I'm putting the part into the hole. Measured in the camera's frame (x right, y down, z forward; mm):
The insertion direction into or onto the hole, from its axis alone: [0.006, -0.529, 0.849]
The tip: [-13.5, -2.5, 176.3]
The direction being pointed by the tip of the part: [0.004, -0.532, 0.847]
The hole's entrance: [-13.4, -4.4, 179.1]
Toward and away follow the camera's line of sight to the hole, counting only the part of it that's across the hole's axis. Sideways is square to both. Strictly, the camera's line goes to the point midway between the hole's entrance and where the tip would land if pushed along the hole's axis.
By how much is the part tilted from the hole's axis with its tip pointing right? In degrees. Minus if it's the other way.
0

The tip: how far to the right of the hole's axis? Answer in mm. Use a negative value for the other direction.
-0.1

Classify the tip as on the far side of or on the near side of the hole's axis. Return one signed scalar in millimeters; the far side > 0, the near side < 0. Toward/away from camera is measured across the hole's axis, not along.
0.1
